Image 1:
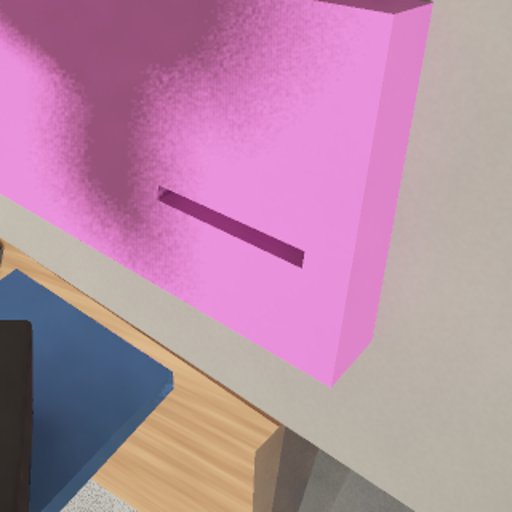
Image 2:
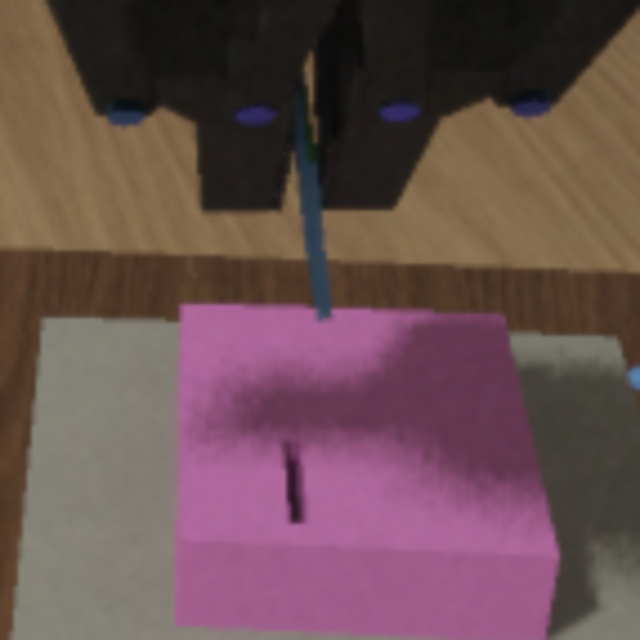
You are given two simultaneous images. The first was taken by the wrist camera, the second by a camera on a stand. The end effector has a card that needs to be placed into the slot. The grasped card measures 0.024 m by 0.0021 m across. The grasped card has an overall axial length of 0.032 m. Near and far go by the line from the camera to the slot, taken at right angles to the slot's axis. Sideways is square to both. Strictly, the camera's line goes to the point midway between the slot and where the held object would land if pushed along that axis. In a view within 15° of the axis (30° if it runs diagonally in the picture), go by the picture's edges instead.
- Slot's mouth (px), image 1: (224, 223)
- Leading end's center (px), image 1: (87, 320)
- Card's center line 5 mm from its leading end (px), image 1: (55, 348)
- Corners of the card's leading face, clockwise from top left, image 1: (17, 267), (174, 371), (175, 387), (19, 281)
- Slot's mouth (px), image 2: (295, 480)
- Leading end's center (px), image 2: (318, 283)
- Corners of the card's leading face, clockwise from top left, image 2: (304, 248), (320, 246), (333, 320), (316, 322)
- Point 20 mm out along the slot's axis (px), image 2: (308, 353)
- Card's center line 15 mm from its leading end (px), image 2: (307, 179)
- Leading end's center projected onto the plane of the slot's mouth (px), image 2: (296, 487)
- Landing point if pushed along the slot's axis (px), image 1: (236, 228)
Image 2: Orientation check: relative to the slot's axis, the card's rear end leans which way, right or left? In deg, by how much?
11° left
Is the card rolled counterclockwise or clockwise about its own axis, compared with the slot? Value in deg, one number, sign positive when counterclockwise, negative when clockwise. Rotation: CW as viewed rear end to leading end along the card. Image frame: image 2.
2
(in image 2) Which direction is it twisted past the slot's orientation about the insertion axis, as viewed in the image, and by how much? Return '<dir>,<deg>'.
counterclockwise,2
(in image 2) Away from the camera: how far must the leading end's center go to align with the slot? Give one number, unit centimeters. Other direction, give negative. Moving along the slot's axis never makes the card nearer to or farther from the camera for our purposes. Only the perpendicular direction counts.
0.20
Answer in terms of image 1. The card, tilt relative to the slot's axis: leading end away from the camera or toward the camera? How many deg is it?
8° toward
